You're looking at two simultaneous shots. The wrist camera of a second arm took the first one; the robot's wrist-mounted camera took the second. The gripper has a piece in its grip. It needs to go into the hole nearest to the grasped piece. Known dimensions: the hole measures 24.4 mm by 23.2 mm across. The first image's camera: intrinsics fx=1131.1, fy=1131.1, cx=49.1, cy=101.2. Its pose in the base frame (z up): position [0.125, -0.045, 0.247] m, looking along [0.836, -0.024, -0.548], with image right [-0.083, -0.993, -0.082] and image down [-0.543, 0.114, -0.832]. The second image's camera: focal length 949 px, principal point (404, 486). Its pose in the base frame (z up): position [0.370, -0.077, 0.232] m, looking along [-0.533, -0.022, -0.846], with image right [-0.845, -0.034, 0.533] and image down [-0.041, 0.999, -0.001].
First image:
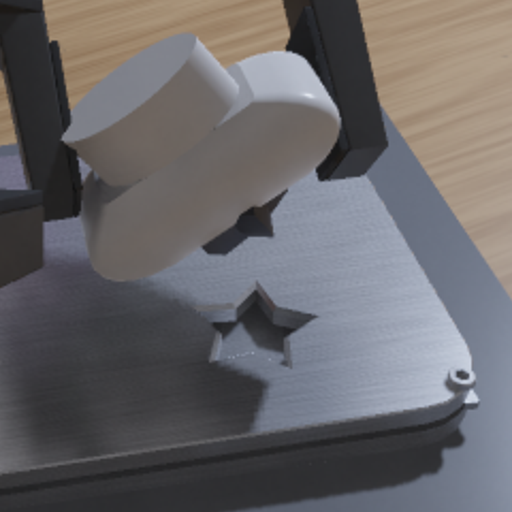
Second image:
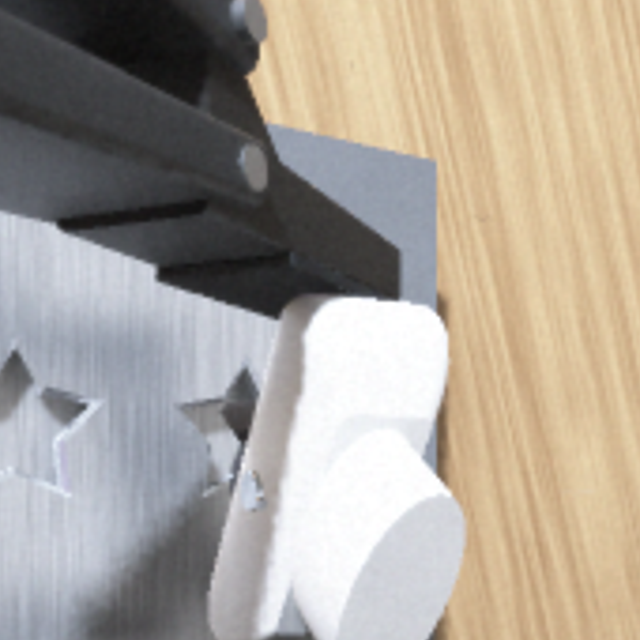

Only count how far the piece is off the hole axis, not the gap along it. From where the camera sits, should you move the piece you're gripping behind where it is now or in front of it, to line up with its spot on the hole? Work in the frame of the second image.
Behind
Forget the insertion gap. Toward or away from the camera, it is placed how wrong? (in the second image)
Too much toward the camera
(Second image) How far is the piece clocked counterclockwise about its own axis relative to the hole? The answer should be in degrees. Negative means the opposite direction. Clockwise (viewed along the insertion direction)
+0.3
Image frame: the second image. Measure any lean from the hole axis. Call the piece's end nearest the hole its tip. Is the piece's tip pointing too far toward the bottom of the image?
No
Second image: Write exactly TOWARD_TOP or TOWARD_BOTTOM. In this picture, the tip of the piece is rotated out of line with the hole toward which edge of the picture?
TOWARD_TOP
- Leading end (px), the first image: (249, 216)
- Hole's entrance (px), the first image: (253, 325)
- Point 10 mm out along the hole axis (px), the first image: (254, 291)
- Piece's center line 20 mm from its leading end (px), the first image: (196, 161)
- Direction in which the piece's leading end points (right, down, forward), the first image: [0.62, 0.61, 0.49]
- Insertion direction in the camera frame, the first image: [0.08, 0.83, 0.55]
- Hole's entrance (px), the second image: (247, 433)
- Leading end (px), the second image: (277, 422)
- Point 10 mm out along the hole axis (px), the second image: (269, 431)
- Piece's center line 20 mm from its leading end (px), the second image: (326, 493)
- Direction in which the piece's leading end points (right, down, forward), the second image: [-0.44, -0.56, 0.70]
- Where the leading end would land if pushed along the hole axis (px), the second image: (217, 431)
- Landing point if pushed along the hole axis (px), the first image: (247, 307)
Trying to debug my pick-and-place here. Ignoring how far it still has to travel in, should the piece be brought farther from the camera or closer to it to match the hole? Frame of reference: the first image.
Closer
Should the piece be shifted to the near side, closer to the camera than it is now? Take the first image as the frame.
Yes
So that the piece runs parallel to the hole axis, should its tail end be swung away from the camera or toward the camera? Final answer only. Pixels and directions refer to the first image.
Away
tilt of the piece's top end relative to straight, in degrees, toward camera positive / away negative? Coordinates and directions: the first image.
+11.0°
